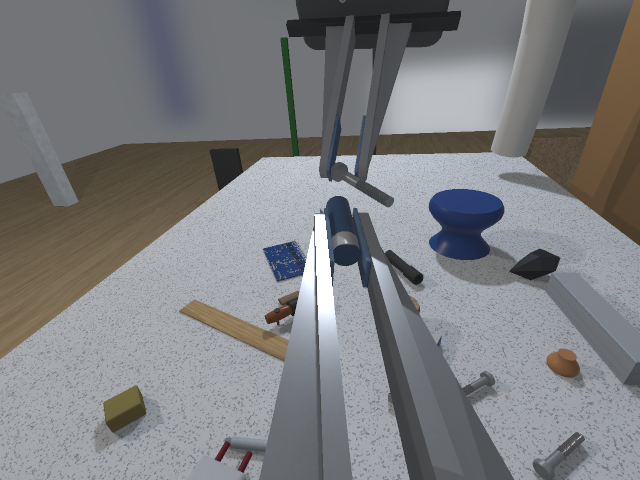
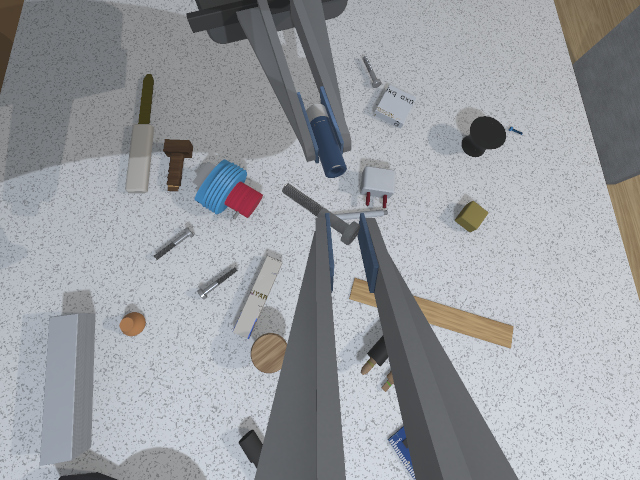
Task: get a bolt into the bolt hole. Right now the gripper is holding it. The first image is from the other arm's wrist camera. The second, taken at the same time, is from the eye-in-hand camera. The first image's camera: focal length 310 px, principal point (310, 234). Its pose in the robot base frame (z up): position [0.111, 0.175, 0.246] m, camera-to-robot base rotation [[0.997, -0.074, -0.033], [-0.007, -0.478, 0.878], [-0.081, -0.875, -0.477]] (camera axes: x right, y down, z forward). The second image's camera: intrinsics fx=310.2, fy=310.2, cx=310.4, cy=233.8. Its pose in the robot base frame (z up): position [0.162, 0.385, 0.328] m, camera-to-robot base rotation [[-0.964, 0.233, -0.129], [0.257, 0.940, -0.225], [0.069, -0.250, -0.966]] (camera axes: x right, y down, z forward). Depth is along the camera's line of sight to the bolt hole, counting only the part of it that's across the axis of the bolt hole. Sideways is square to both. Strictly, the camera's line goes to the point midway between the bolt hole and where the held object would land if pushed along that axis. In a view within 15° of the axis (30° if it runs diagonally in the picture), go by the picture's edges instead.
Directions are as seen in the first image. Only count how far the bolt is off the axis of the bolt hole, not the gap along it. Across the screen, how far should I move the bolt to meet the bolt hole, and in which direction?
26 mm to the left
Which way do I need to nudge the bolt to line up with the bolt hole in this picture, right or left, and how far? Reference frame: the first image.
Left, 26 mm
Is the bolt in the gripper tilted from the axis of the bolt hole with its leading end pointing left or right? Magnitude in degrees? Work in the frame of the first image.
Right, 31.3°
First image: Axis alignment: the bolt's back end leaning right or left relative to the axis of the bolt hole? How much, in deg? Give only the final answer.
Left, 31.3°
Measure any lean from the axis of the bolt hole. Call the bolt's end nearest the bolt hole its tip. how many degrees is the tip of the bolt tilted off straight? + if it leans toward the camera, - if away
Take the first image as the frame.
-18.2°
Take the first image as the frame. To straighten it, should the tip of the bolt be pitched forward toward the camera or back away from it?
The tip should be pitched forward toward the camera.
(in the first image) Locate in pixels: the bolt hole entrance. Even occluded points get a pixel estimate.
(337, 205)
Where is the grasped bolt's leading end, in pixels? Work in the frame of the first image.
(390, 202)
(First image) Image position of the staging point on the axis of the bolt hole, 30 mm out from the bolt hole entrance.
(333, 180)
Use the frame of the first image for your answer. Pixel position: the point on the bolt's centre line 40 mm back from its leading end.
(340, 172)
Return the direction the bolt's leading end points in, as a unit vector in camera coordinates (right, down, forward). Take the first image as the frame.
[0.59, 0.51, -0.62]
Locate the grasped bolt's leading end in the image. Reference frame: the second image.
(285, 187)
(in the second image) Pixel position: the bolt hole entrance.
(336, 172)
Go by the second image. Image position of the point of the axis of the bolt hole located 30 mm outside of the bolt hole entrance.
(354, 224)
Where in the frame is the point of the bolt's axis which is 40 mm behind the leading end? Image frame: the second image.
(348, 231)
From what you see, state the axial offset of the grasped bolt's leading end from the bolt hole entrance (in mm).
2 mm
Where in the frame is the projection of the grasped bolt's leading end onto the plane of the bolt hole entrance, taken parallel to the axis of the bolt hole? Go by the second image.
(284, 185)
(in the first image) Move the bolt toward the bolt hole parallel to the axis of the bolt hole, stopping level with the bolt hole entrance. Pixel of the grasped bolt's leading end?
(391, 204)
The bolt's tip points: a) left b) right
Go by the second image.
a
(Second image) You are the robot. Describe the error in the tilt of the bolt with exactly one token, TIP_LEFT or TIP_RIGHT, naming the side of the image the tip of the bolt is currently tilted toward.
TIP_LEFT
